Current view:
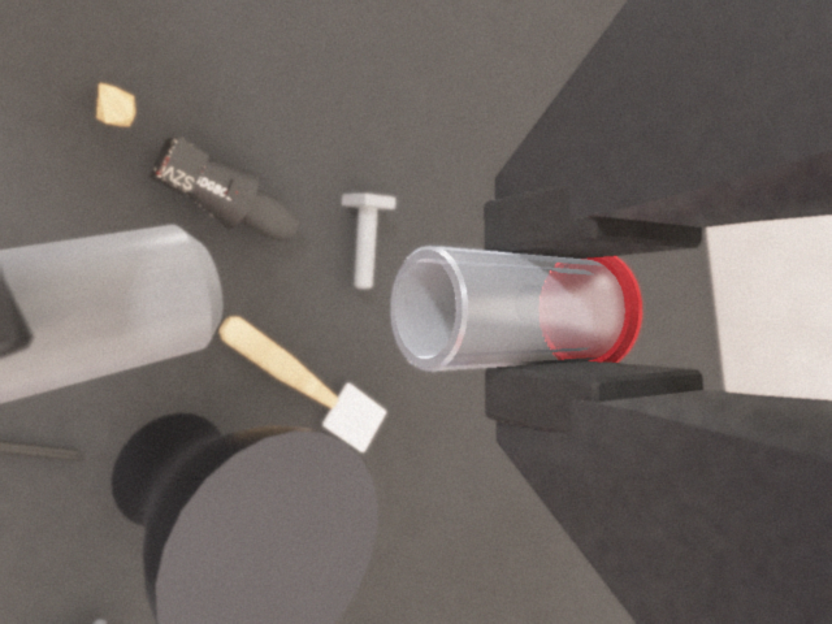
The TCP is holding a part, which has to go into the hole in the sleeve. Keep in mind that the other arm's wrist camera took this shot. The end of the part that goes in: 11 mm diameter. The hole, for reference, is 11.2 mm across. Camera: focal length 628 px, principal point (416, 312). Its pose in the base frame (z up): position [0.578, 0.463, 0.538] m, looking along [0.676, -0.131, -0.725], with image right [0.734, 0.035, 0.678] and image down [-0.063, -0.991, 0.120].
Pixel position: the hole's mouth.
(423, 308)

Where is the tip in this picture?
(204, 284)

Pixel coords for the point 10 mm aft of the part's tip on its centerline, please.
(81, 309)

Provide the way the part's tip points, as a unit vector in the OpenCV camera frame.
[0.78, -0.23, 0.59]

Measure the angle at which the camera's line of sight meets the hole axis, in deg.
53 degrees

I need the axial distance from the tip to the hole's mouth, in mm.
24.8 mm

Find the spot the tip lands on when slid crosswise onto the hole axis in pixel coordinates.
(203, 306)

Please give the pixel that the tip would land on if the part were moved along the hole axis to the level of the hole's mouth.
(426, 291)

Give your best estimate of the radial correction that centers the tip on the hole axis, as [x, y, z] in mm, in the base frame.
[-0.1, -2.0, -0.2]

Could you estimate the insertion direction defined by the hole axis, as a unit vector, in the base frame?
[0.99, -0.06, 0.11]

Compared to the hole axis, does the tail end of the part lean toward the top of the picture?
No

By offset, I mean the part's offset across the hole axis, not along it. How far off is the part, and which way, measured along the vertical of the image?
2.0 mm toward the top

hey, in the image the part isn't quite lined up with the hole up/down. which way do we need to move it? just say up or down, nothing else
down

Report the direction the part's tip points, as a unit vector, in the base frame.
[0.98, 0.18, 0.07]

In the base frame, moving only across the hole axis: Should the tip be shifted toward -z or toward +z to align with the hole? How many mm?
-z, 0.2 mm
